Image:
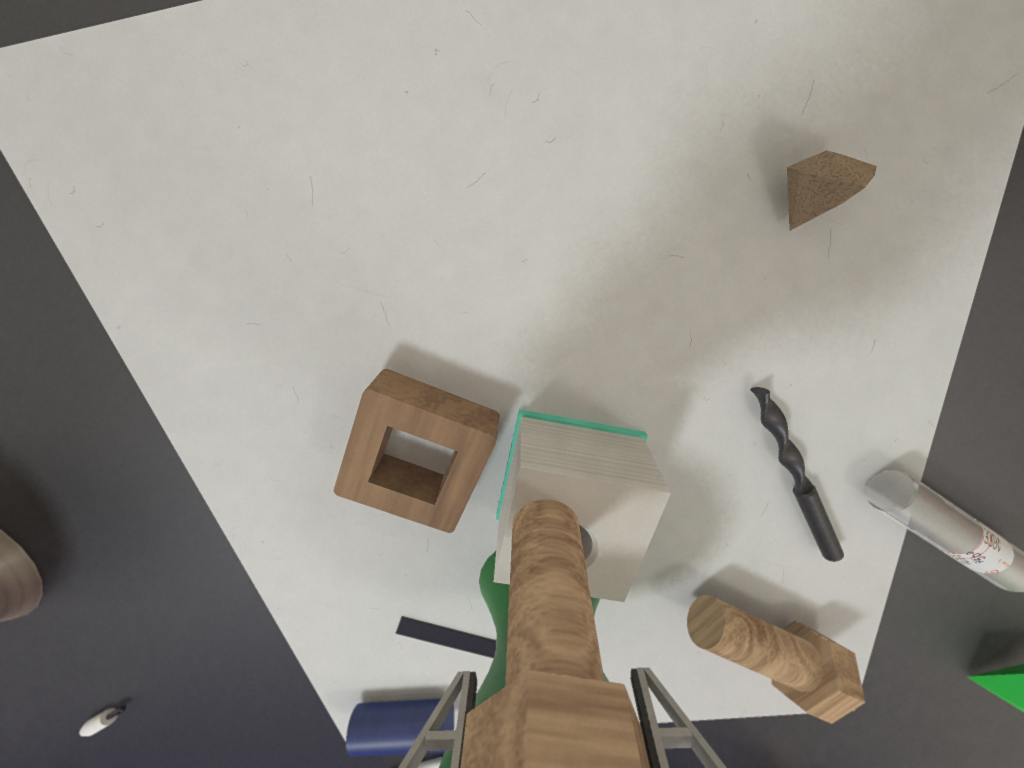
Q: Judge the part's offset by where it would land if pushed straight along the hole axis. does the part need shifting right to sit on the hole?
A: yes
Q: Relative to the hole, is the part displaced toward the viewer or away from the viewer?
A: Toward the viewer
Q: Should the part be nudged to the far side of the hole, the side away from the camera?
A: Yes
